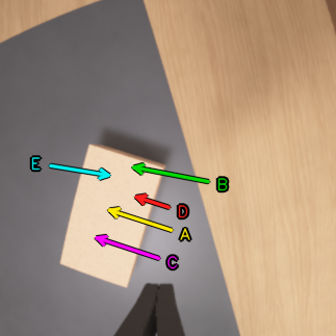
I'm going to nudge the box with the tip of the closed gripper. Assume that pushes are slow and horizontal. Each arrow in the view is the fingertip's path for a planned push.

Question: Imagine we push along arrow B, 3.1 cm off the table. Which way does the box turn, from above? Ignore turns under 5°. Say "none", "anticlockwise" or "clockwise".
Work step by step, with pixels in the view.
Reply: The push goes from [208, 181] to [134, 167].
In the view, it goes mostly left.
The center of mass is at [112, 214].
The push's line passes above the center of mass.
Pushing left, above the center of mass, turns it counterclockwise.
Answer: anticlockwise
